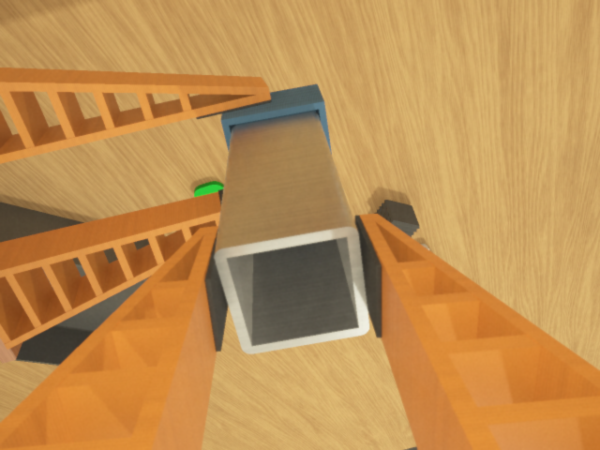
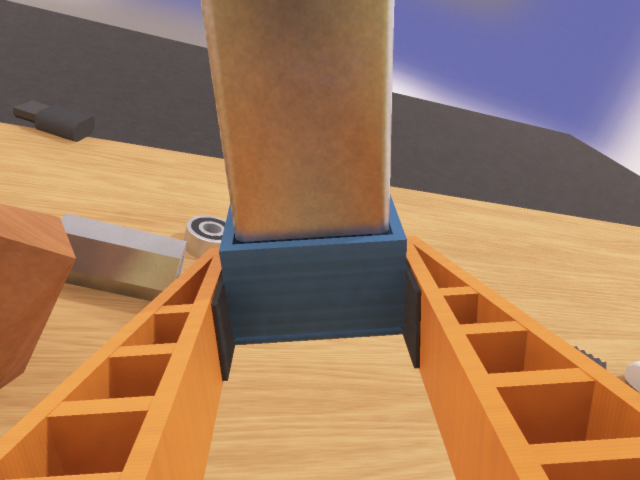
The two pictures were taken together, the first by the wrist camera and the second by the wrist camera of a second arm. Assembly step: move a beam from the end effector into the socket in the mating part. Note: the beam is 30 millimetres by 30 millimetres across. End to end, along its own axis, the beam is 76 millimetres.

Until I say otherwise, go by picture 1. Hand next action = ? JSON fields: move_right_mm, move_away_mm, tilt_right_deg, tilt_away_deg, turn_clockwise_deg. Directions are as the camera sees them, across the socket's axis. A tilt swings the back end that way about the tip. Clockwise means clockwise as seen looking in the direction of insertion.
{"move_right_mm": 0.0, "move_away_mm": 0.0, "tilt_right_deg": 0, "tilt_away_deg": 0, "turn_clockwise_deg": 0}
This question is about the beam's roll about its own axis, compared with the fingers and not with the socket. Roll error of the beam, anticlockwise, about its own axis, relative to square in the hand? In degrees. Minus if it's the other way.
+6
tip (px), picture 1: [281, 159]
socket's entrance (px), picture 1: [281, 159]
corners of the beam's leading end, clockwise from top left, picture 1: [230, 126], [317, 110], [329, 189], [249, 203]
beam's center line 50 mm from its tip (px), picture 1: [289, 233]
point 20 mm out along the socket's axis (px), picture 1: [284, 183]
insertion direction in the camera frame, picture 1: [-0.07, -0.50, 0.86]
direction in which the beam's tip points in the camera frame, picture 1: [-0.07, -0.50, 0.86]
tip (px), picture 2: [310, 202]
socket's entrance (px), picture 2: [310, 203]
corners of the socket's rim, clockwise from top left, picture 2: [244, 178], [372, 170], [393, 234], [231, 244]
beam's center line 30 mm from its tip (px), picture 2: [301, 59]
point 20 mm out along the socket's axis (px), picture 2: [304, 112]
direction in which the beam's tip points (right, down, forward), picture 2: [0.05, 0.86, 0.50]
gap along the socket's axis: 0.2 mm
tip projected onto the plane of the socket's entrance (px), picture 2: [310, 203]
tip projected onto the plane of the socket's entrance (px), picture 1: [281, 159]
